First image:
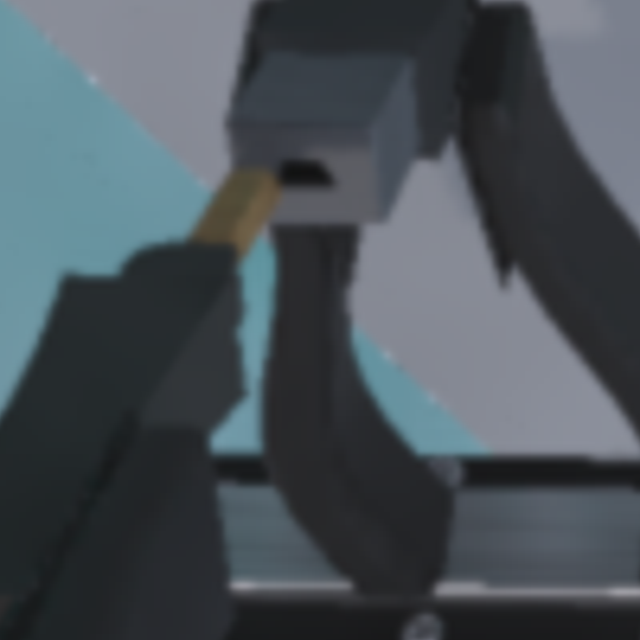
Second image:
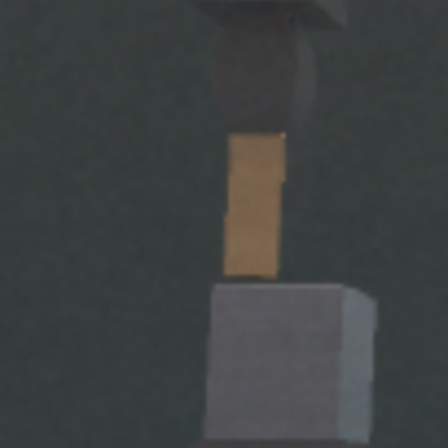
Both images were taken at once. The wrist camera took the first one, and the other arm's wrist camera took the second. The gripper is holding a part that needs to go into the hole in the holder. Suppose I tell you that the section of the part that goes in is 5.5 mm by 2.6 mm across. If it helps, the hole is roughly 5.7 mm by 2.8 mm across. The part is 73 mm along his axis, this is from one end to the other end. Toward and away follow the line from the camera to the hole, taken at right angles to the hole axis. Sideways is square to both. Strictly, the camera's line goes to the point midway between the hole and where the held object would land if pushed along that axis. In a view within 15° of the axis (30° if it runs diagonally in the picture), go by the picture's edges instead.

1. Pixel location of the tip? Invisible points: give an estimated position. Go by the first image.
[251, 182]

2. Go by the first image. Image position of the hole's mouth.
[304, 174]

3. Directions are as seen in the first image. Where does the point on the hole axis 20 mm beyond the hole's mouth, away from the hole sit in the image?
[244, 277]

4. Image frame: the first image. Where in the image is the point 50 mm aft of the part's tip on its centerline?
[68, 478]

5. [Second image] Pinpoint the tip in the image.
[254, 277]

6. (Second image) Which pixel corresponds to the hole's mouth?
[296, 290]

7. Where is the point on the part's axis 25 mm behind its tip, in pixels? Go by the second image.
[266, 47]

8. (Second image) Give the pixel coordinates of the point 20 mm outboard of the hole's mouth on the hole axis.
[305, 106]

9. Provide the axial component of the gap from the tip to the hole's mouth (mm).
1.3 mm

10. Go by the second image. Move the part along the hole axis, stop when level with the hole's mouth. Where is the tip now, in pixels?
[253, 289]

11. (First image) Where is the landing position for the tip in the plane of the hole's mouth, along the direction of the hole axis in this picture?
[255, 176]

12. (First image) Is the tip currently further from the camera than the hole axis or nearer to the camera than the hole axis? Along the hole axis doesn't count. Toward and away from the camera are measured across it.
Further

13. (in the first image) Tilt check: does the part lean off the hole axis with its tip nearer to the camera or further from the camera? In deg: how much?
0.0°

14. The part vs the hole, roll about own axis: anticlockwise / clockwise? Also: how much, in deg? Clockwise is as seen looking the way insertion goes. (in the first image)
0.0°

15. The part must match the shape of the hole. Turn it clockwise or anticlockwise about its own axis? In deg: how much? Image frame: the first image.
0.0°

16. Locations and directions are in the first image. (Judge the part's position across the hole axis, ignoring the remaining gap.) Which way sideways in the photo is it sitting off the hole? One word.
left

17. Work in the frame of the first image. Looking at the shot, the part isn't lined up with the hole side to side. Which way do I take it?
Right

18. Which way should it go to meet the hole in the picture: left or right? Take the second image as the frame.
Right
